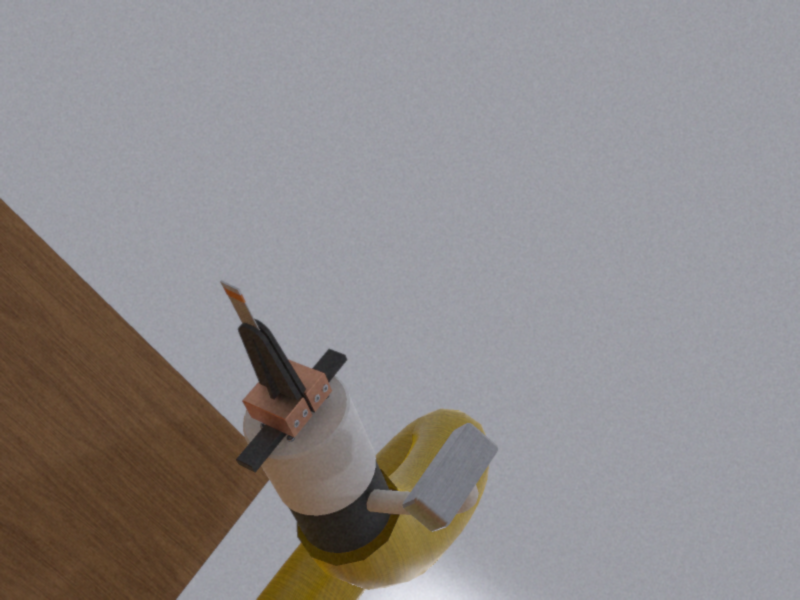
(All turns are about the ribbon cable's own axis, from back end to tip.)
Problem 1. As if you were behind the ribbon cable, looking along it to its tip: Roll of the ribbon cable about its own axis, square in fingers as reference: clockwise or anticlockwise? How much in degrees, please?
anticlockwise, 4 degrees

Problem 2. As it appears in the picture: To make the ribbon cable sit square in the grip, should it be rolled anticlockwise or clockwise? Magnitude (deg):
anticlockwise, 4 degrees
